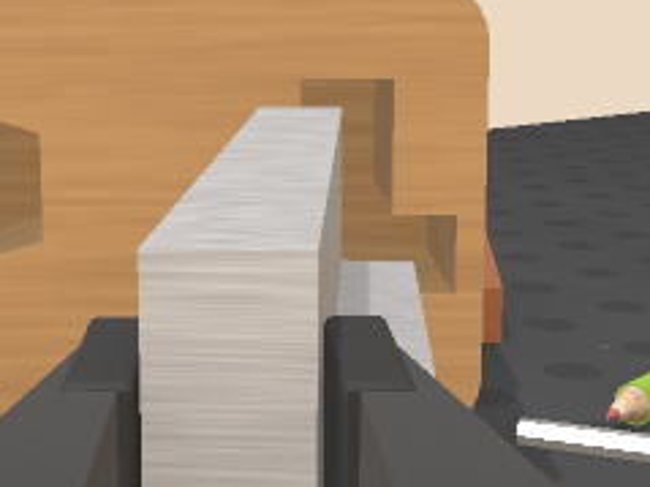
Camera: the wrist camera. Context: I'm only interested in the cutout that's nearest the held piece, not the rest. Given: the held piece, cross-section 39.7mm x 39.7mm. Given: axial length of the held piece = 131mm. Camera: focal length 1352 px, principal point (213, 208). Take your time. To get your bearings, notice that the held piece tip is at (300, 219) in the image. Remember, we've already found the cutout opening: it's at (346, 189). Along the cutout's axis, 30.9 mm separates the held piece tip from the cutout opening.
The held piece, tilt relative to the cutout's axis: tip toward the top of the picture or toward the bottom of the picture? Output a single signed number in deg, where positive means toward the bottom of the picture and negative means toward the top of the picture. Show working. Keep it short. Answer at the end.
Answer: Tip at (300, 219)
50 mm back along its center line: (284, 280)
If it were straight, that would be at (306, 283)
The difference has a component of 2.8 px toward the top of the picture
At about 6.99 px/mm, that's 2.8 / 6.99 = 0.4 mm
Its tail end leans asin(0.4 / 50) = 0° that way
=> 0
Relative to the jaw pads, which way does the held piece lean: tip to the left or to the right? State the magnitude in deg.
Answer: Right, 5 deg
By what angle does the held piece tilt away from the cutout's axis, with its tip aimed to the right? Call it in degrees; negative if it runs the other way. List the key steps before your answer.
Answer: Tip at (300, 219)
50 mm back along its center line: (284, 280)
If it were straight, that would be at (306, 283)
The difference has a component of 22.6 px to the left
At about 7.17 px/mm, that's 22.6 / 7.17 = 3.2 mm
Its tail end leans asin(3.2 / 50) = 4° that way, so its tip points to the right
=> 4
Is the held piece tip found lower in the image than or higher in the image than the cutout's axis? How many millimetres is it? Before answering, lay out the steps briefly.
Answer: Tip at (300, 219), cutout at (346, 189)
Gap along the axis ≈ 30.9 mm
Pushed straight in, it lands at (297, 192)
Its miss has a component of 3.3 px toward the bottom of the picture
Scale that way ≈ 4.98 px/mm
Offset = 3.3 / 4.98 = 0.7 mm
=> Lower, 0.7 mm
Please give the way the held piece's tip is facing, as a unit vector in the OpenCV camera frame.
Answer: [0.11, -0.16, 0.98]
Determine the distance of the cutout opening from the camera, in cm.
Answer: 26.9 cm
